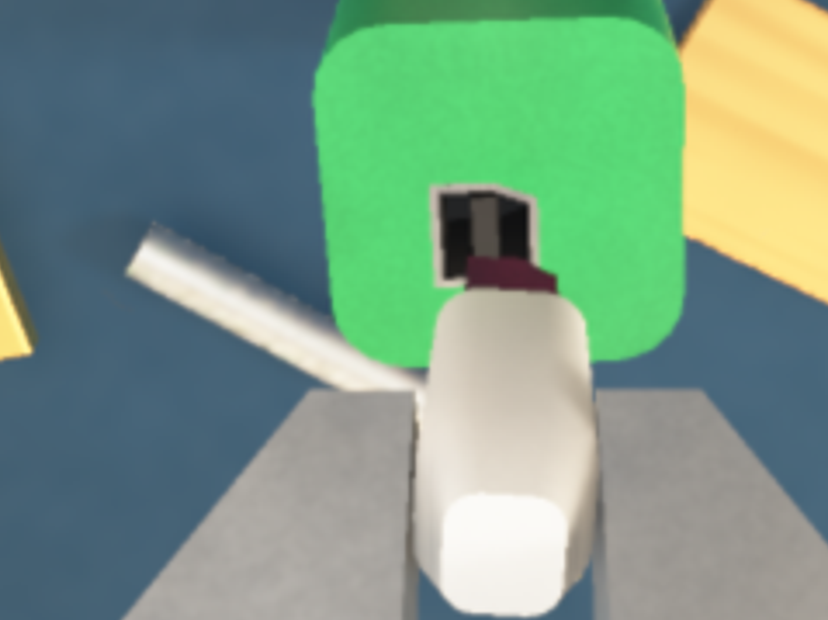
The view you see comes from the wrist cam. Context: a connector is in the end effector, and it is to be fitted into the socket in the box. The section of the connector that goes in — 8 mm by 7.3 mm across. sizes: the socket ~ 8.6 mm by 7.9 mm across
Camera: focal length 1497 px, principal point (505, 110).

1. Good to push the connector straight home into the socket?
No. Tilt the connector's rear end 9° to the far side, pivoting on its leading end. Roll it 5° counterclockwise, as seen from its rear end. Move the connector 0.002 m left and 0.001 m to the near side. Then guide it straight in.
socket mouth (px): (485, 235)
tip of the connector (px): (510, 304)
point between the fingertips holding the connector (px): (505, 425)
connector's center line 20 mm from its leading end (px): (507, 410)
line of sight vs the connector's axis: 21°
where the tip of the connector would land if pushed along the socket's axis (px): (509, 241)
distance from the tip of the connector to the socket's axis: 0.002 m
